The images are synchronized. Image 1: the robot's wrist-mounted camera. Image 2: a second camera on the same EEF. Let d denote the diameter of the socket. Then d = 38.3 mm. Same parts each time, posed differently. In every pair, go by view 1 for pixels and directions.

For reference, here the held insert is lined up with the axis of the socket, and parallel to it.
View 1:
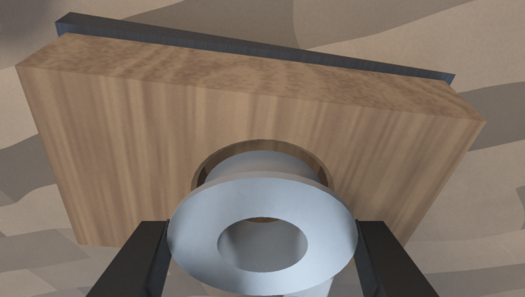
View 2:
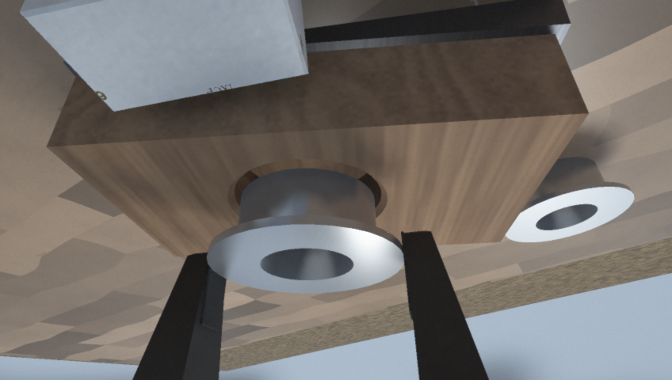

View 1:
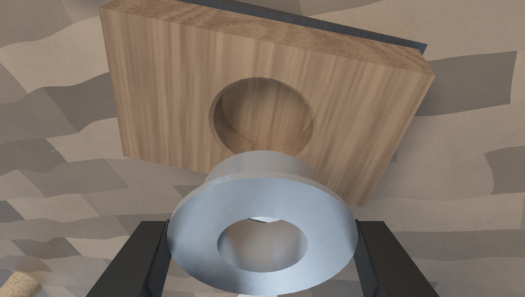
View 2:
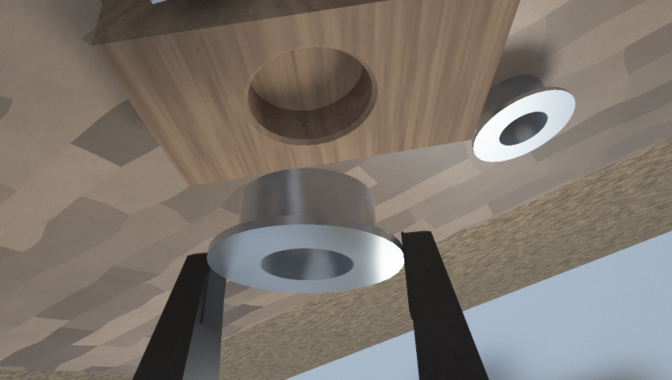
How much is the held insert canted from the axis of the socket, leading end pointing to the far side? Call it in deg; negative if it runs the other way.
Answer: 2

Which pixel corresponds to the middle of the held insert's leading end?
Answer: [262, 197]

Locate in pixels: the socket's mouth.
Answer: [261, 127]

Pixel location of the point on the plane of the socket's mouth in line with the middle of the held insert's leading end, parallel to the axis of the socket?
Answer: [276, 128]

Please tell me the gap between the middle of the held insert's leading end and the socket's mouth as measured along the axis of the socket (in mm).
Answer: 35.2

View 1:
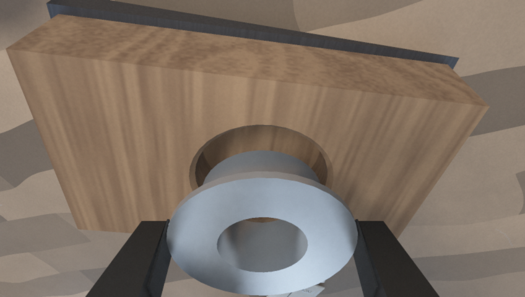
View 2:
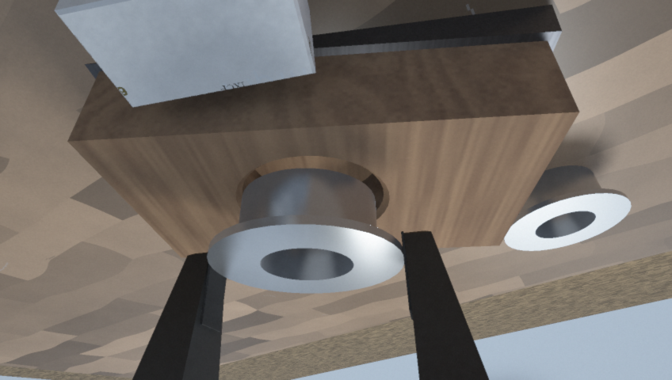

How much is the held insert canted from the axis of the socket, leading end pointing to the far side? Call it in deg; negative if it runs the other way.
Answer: 3

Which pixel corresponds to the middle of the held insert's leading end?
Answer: [261, 197]

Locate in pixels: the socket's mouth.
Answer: [261, 182]

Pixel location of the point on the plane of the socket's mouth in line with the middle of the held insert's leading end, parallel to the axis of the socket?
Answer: [261, 190]

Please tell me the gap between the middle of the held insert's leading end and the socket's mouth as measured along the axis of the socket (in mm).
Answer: 2.5

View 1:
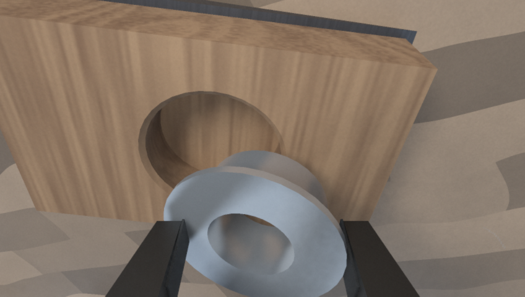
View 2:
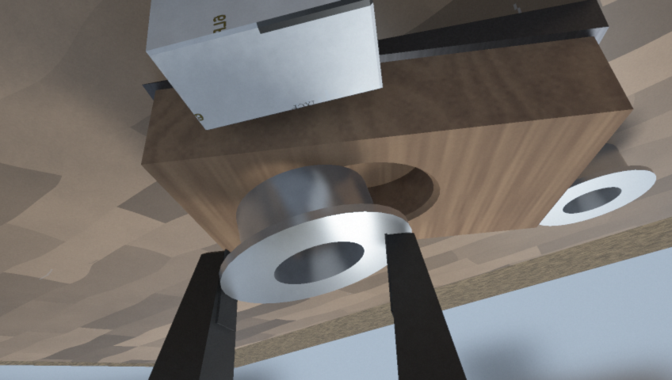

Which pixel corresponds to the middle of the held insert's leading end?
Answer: [267, 199]

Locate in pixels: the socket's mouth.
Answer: [212, 158]

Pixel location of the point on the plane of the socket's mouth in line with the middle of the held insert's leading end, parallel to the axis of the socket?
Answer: [267, 189]

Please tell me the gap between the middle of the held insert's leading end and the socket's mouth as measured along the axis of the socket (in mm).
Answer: 4.0

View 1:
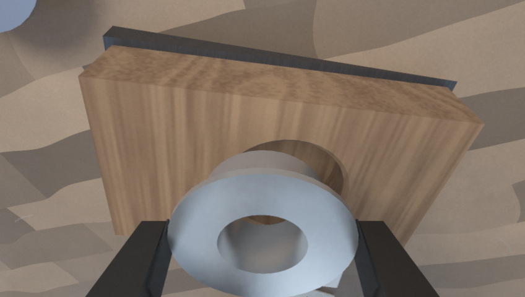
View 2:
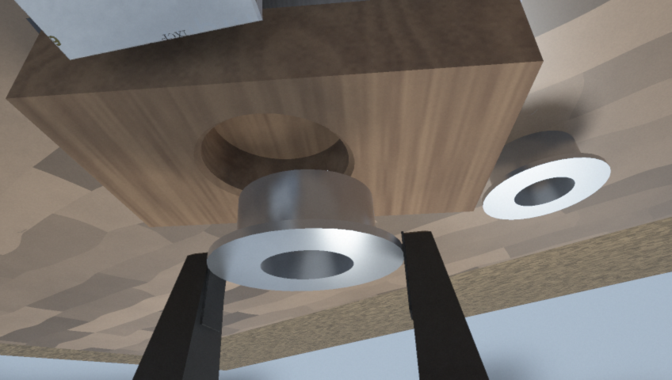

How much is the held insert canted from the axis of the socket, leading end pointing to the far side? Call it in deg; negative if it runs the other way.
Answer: 2

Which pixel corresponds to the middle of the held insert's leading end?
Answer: [263, 198]

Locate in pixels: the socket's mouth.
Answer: [284, 191]

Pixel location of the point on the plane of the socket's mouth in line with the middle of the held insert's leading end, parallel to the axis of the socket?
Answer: [263, 177]

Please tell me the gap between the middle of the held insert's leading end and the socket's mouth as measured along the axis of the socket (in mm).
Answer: 9.0

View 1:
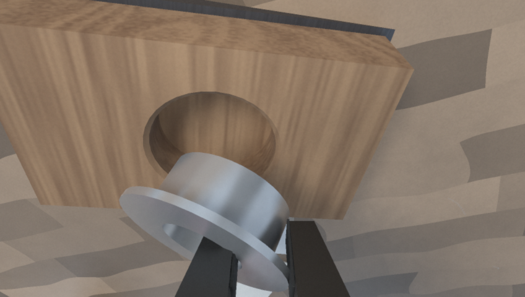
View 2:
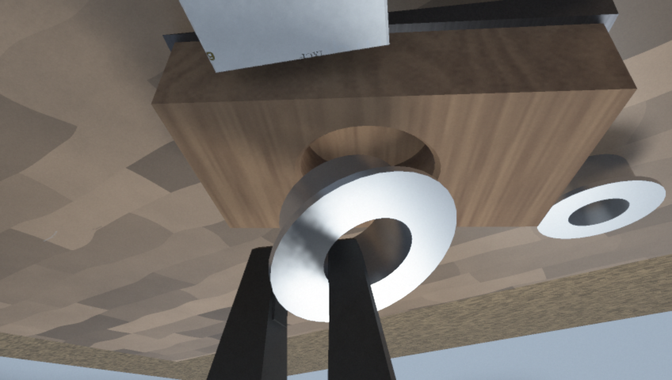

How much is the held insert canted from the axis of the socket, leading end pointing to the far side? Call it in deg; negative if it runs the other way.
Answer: -18

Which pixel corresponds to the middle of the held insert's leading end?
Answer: [231, 192]

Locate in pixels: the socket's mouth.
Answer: [213, 150]

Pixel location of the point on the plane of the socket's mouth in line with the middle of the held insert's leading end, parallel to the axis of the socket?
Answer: [233, 159]

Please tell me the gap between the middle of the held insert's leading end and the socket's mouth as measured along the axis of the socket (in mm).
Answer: 13.7
